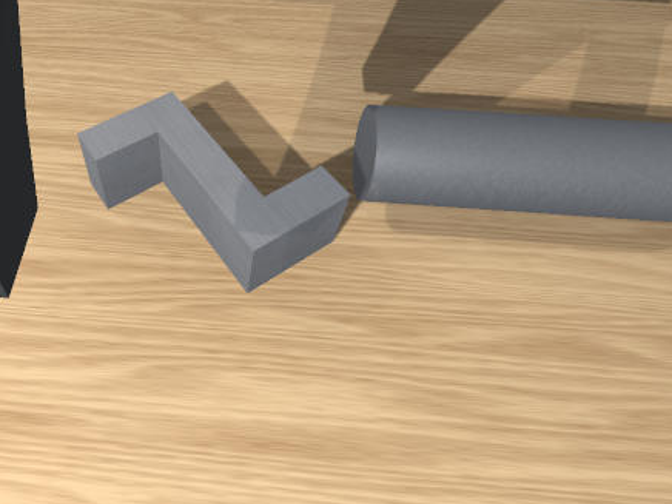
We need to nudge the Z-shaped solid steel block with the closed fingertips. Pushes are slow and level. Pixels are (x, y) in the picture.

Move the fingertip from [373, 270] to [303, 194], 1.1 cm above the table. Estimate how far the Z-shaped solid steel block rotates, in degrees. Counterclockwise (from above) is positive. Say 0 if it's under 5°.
19
